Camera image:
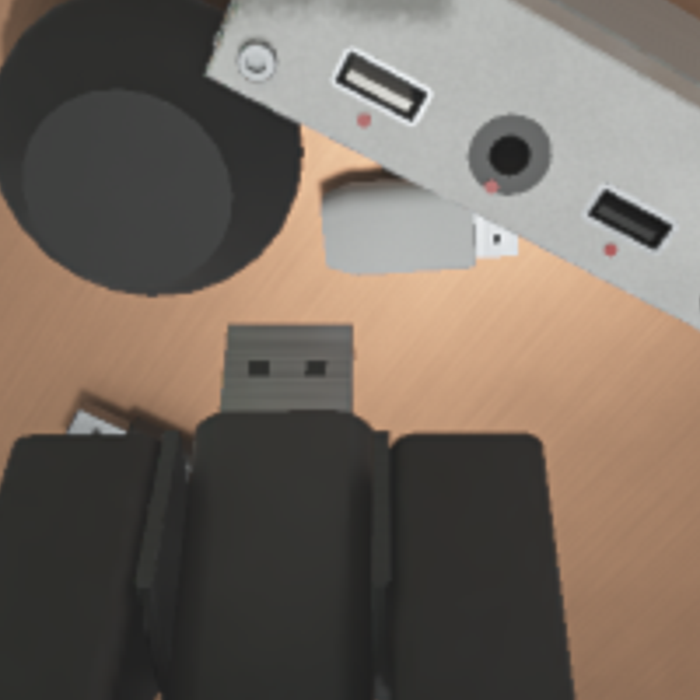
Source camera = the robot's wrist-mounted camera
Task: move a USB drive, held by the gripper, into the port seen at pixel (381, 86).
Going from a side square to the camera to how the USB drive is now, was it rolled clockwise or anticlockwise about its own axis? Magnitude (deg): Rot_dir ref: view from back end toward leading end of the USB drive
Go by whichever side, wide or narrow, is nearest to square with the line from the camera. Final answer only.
6° anticlockwise

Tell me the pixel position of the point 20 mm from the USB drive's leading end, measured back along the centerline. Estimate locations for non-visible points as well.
(281, 511)

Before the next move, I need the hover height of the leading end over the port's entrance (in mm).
67.3

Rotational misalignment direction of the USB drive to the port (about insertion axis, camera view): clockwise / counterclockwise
counterclockwise

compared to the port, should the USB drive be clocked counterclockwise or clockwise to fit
clockwise

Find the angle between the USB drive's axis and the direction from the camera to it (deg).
50

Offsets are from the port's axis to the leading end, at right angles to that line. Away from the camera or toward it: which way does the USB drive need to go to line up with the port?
toward

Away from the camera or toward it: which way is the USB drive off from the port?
away

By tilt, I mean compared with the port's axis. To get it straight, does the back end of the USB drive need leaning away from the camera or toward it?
Toward the camera

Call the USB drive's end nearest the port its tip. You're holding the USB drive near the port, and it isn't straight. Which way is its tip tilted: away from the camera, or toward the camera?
toward

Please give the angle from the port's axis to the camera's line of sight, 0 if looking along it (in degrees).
18

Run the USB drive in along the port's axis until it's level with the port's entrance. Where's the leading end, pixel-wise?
(324, 106)

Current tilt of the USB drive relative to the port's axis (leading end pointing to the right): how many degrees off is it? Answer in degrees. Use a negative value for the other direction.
-2

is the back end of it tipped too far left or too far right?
right

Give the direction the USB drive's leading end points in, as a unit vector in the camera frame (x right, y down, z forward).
[0.00, -0.82, 0.57]

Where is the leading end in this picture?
(291, 336)

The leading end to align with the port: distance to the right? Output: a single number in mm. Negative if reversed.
7.7

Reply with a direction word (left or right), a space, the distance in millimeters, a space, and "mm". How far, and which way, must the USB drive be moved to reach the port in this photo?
right 7.7 mm

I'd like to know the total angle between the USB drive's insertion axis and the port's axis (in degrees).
21
